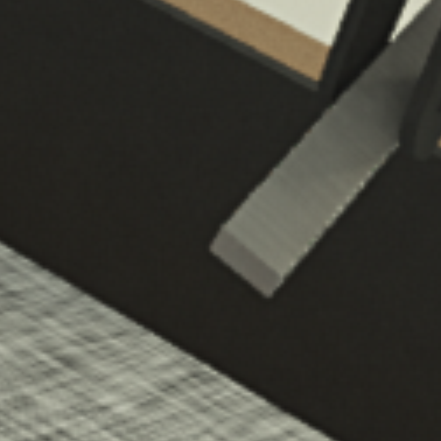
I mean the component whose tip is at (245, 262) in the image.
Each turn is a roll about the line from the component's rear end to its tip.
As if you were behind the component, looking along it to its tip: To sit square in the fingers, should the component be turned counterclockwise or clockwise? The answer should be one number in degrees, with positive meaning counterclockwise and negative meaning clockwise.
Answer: -20.5

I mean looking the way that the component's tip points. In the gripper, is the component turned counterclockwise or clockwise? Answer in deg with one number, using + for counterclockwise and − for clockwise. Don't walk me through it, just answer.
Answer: +20.5

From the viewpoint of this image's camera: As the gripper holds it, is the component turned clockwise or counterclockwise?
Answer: clockwise

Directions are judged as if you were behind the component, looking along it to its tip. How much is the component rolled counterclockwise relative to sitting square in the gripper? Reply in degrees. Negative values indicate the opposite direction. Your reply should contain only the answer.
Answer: +20.5
